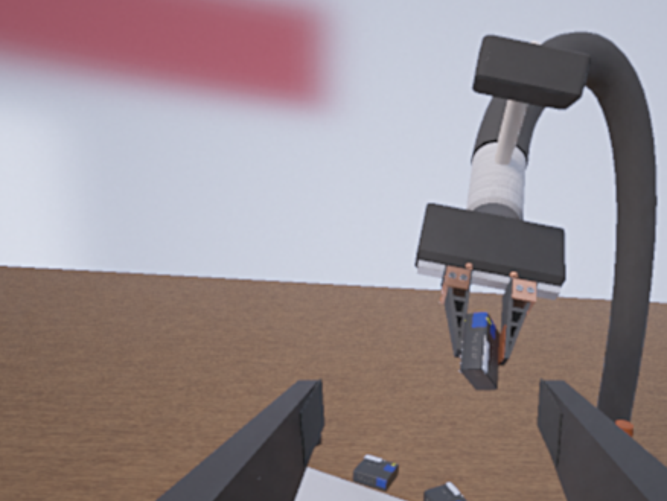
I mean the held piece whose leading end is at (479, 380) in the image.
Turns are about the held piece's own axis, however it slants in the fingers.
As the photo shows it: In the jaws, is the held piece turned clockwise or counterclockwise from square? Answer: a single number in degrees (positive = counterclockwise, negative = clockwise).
30
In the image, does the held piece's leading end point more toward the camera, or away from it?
toward
